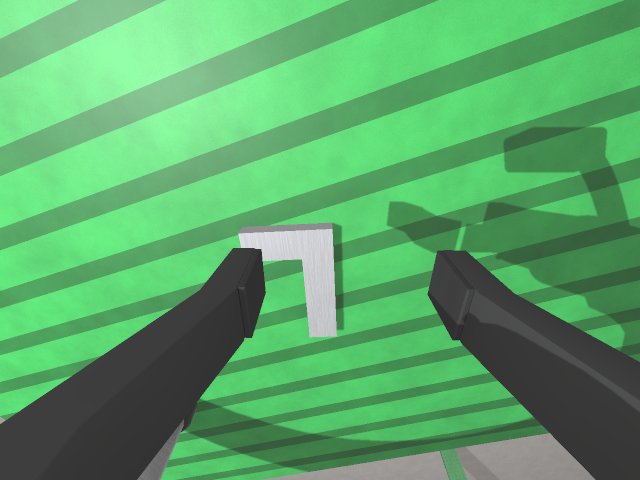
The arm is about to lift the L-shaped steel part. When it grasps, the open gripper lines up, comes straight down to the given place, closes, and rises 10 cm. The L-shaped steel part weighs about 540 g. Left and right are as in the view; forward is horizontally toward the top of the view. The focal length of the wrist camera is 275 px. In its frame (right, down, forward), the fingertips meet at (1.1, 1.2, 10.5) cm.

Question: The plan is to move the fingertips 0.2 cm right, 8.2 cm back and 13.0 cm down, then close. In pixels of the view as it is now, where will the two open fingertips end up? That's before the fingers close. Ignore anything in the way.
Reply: (300, 269) and (368, 270)

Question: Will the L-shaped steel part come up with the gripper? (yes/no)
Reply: yes
